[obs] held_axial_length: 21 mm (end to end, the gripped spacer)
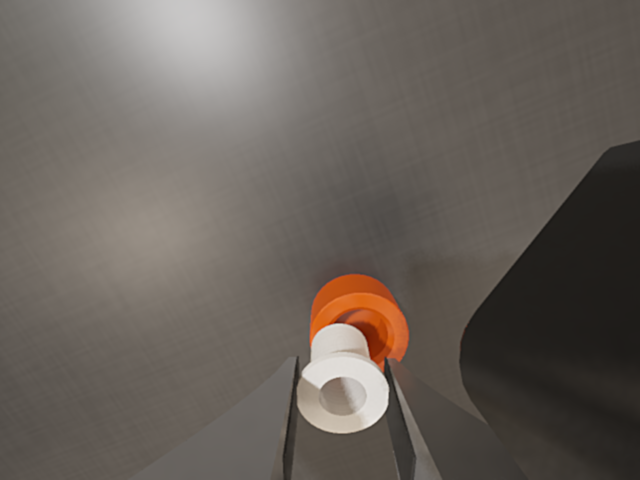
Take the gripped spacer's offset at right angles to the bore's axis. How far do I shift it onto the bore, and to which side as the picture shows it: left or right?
7.4 mm to the right

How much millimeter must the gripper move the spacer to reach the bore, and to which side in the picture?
7.4 mm to the right

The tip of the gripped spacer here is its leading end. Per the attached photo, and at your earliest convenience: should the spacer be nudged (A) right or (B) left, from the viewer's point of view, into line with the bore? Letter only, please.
A

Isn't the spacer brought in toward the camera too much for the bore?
Yes

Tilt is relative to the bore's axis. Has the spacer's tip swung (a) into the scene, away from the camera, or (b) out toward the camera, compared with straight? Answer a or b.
b

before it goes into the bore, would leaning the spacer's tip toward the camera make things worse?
yes

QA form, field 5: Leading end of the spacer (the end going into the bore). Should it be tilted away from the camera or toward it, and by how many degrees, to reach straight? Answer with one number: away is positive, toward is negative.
2°
